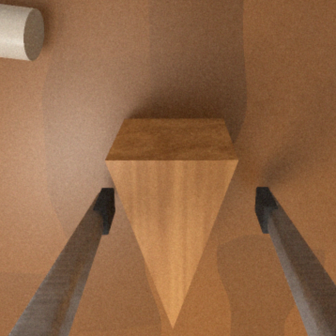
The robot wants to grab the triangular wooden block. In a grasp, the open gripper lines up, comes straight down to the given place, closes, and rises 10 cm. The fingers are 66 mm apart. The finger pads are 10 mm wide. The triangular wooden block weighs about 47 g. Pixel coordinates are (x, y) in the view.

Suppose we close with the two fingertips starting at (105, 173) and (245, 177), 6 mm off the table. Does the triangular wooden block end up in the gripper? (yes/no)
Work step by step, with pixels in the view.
Way in: clear.
The fingers overlap it by 39 mm from their tips.
Width at the pads: 33 mm
Once gripped, the pads press on it about 15° from head-on.
Weight: about 47 g
Center of mass: (173, 190), 1 mm horizontally from the middle of where it's gripped
The pads can hold that.
Answer: yes
